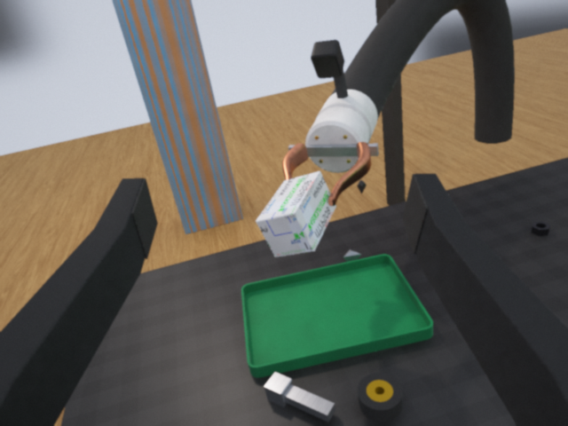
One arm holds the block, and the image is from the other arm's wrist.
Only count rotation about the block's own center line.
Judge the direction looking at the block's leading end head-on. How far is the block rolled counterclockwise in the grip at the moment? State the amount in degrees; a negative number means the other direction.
+16

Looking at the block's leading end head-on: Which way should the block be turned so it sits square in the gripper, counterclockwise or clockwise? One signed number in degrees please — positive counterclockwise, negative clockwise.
-16

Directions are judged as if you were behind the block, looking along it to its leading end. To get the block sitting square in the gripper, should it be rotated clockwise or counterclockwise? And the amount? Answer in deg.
16 degrees counterclockwise

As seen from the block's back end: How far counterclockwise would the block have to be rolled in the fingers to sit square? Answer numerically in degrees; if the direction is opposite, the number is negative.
+16
